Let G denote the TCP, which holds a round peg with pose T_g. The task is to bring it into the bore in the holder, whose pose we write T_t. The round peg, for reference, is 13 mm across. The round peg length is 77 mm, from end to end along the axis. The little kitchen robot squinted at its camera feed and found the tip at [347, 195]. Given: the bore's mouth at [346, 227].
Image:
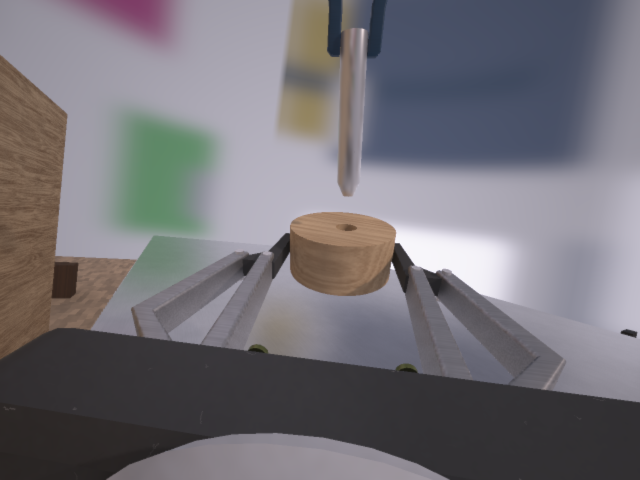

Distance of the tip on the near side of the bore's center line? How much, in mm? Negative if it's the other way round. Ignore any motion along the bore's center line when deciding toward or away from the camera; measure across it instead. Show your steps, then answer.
Tip at [347, 195], bore at [346, 227]
Gap along the axis ≈ 21.8 mm
Pushed straight in, it lands at [344, 230]
Its miss has a component of 3.7 px to the near side
Scale that way ≈ 0.52 px/mm
Offset = 3.7 / 0.52 = 7.1 mm
So: 7.1

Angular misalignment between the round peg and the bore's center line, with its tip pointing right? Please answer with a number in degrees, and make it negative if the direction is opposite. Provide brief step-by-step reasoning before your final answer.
Tip at [347, 195]
50 mm back along its center line: [351, 97]
If it were straight, that would be at [356, 97]
The difference has a component of 4.4 px left
At about 1.98 px/mm, that's 4.4 / 1.98 = 2.2 mm
Its rear end leans asin(2.2 / 50) = 3° that way, so its tip points right
So: 3

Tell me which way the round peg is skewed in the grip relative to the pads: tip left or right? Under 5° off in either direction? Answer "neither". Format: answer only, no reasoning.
neither
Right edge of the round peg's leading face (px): [353, 195]
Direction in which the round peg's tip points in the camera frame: [0.00, 0.93, 0.37]
